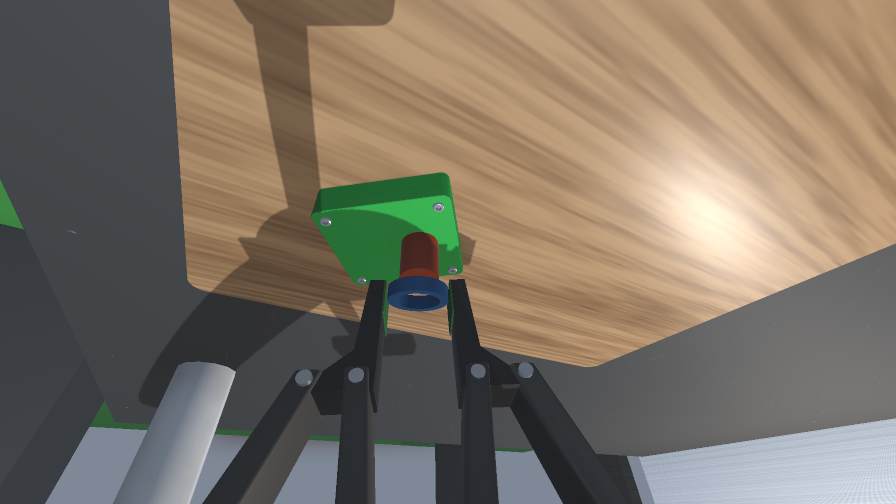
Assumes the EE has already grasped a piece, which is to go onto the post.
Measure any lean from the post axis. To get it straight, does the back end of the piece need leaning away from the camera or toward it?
Toward the camera
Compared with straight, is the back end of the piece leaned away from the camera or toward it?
Away from the camera
